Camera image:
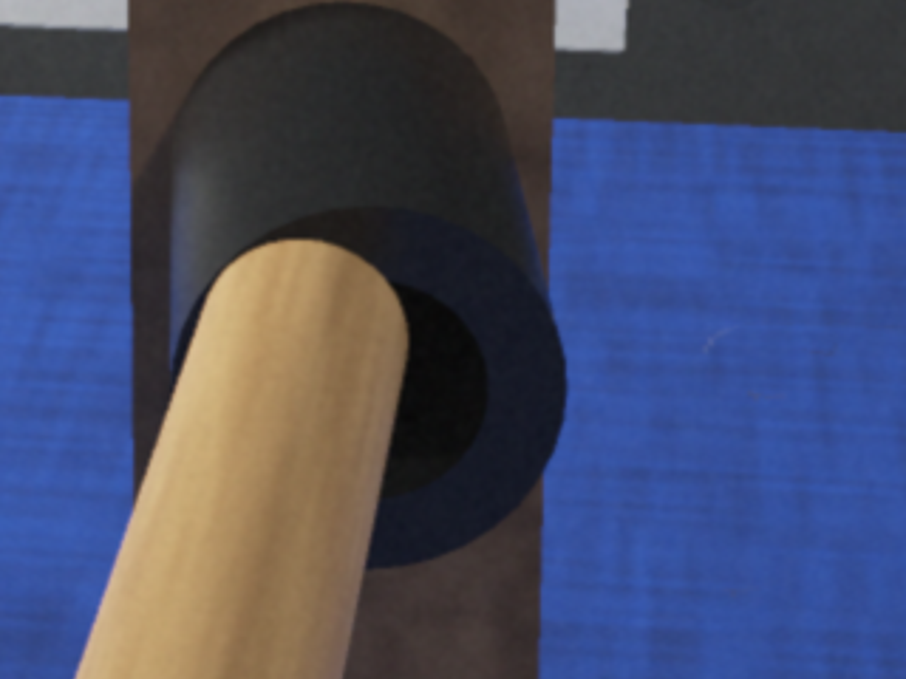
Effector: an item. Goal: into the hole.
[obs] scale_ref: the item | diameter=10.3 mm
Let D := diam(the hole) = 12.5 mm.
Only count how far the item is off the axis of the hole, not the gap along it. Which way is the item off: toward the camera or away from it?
Toward the camera, 6 mm.
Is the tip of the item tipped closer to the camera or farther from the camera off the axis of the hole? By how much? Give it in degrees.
Farther, 1°
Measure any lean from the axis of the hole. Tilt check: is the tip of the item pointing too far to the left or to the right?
right
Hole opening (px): (368, 390)
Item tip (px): (304, 336)
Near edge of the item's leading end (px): (294, 240)
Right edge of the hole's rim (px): (488, 379)
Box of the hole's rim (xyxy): [249, 280, 488, 498]
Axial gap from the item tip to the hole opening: 7 mm
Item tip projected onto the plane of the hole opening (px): (299, 283)
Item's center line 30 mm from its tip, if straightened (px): (329, 633)
